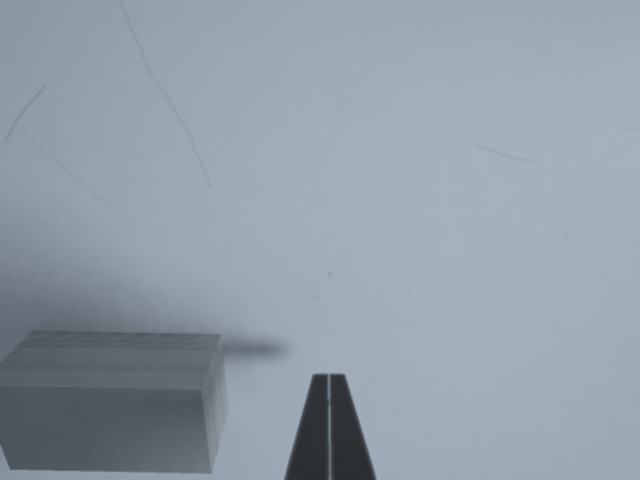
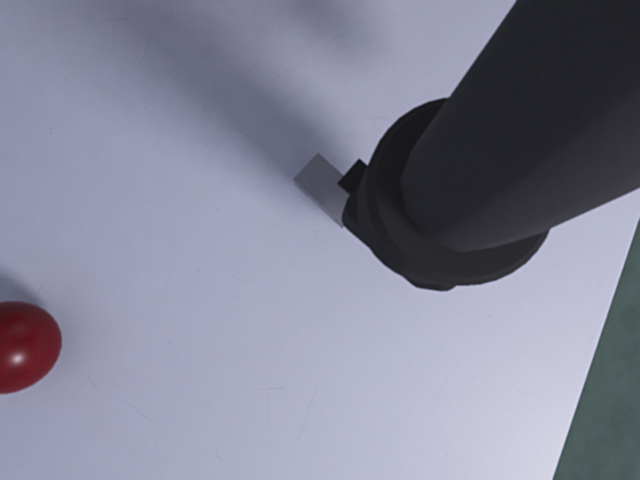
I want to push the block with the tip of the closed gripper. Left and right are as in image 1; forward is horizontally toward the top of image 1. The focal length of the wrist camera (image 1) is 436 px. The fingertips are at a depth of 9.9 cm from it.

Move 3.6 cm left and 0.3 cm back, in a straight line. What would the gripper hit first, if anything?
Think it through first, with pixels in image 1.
Path of the gripper's tip: (328, 380) to (169, 388)
Height above the table: 1.1 cm to 1.1 cm
After 2.2 cm, a finger hits the block at (202, 402).
Answer: The block
